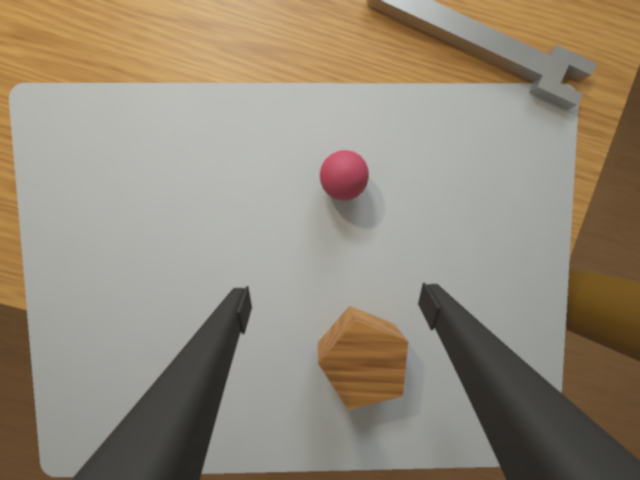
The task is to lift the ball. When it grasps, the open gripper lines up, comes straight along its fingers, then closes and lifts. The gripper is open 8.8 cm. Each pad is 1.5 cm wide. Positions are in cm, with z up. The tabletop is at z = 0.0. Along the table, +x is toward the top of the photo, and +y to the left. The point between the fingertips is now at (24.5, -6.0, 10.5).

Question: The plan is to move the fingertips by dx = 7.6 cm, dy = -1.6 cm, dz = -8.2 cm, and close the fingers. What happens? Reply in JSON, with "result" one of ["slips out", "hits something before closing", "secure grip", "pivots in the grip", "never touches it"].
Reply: {"result": "secure grip"}

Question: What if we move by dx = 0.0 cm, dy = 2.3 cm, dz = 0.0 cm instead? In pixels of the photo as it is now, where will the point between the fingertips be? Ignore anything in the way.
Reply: (290, 295)

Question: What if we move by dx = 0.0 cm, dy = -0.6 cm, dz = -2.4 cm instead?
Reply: (341, 283)

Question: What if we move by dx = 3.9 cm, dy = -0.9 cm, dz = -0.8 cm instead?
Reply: (351, 220)

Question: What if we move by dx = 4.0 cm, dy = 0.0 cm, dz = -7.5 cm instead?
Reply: (328, 219)

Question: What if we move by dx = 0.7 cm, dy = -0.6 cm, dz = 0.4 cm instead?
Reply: (348, 284)

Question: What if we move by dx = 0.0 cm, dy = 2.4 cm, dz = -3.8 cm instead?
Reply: (295, 279)

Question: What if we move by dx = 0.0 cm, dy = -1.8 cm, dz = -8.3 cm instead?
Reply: (348, 267)

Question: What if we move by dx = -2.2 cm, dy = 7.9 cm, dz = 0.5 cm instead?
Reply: (178, 341)
